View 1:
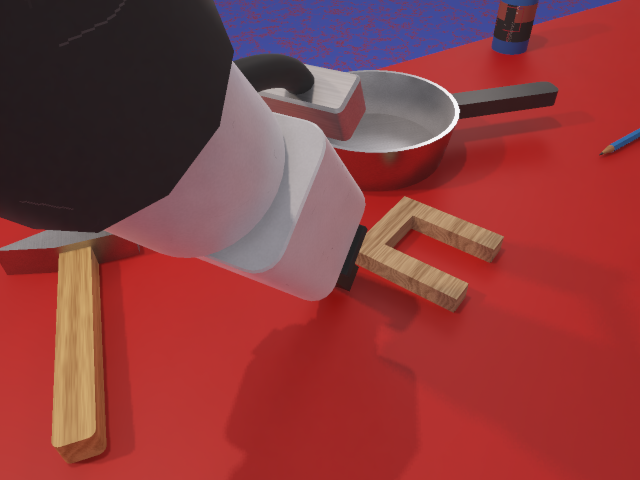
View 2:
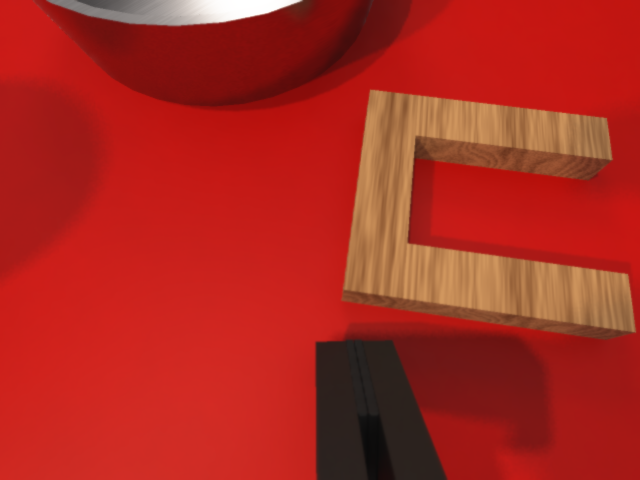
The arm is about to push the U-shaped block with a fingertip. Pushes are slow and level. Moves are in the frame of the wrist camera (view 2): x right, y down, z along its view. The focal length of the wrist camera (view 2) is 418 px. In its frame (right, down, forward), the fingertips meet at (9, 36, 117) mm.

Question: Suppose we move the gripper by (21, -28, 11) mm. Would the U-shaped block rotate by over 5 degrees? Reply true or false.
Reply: false

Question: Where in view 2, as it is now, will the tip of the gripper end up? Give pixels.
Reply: (419, 265)

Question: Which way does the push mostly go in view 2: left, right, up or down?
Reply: up

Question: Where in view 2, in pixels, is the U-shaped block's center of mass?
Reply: (460, 203)

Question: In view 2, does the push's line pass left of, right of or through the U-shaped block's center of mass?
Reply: Through it

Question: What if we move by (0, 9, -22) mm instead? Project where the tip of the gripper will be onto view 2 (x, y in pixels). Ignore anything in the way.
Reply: (361, 436)
